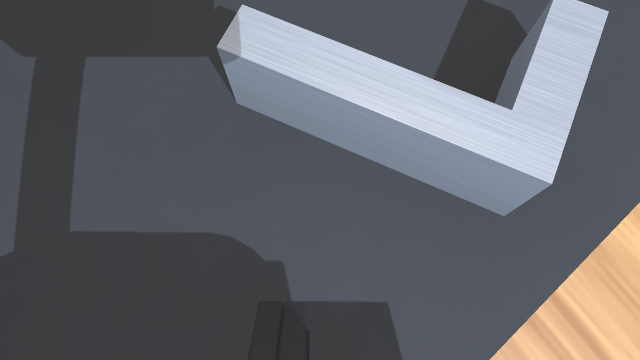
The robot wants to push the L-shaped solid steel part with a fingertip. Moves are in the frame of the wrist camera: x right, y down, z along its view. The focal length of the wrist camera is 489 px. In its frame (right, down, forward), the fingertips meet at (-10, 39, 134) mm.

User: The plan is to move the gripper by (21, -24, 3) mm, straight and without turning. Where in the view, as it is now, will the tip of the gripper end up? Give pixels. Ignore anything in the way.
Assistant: (358, 234)

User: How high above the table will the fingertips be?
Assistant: 20 mm

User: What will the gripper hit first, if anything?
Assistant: Nothing
